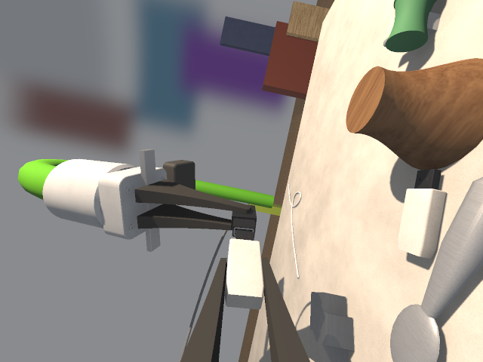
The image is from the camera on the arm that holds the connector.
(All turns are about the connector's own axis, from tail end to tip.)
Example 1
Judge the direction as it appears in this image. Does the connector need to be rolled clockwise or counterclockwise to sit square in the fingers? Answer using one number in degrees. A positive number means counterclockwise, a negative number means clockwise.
7
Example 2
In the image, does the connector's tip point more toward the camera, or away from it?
Away
